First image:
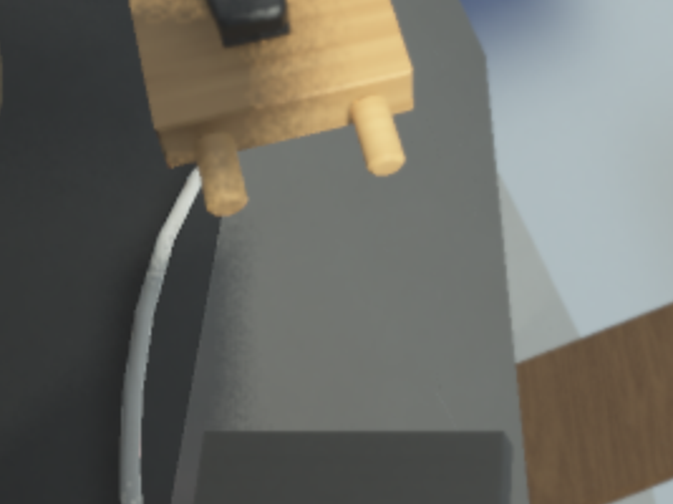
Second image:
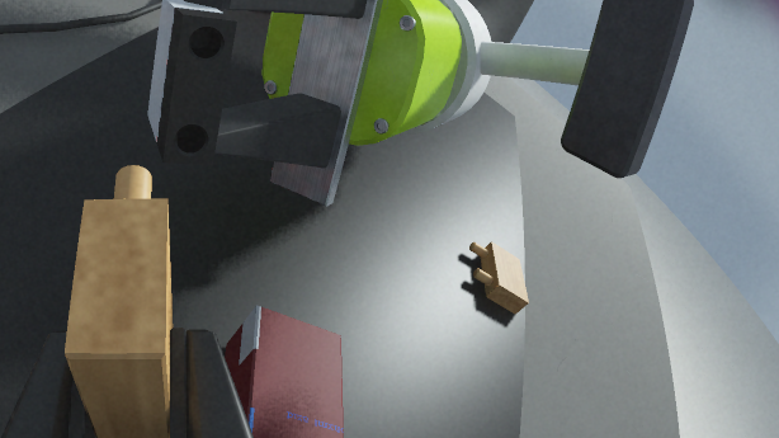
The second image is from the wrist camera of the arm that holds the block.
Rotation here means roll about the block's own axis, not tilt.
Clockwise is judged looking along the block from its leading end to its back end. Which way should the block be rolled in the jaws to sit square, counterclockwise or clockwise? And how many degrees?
0.0°
